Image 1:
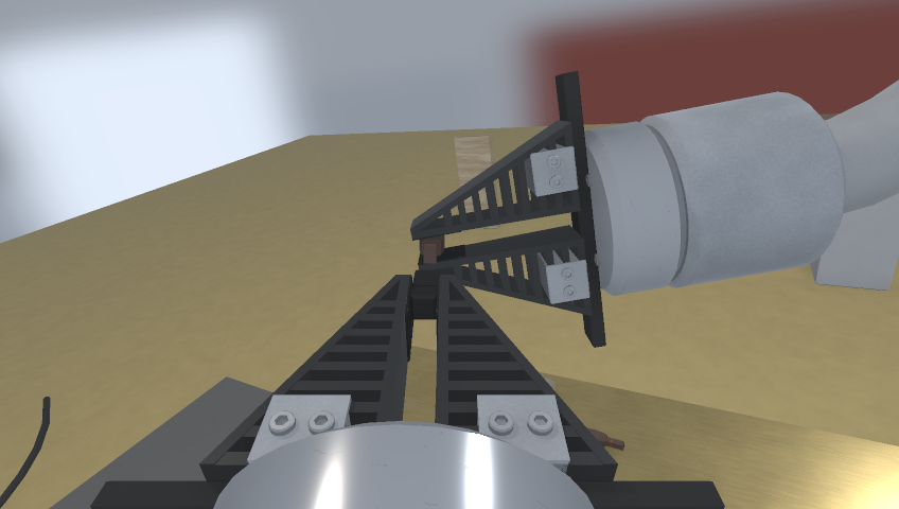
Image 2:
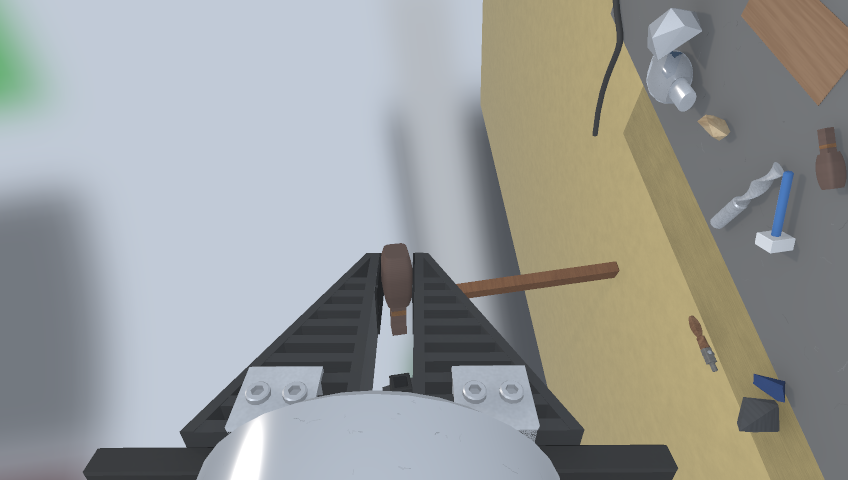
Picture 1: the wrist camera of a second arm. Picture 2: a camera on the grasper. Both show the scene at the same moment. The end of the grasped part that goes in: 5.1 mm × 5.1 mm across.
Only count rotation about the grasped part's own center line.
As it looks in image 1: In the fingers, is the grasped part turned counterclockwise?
No

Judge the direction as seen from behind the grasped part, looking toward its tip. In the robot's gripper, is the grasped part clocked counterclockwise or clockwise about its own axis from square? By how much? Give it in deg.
Counterclockwise, 11 degrees

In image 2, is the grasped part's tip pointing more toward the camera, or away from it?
Away

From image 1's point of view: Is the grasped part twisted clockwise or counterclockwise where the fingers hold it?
Clockwise

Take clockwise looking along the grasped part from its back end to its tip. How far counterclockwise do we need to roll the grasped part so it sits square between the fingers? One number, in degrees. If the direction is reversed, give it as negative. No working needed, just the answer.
-11
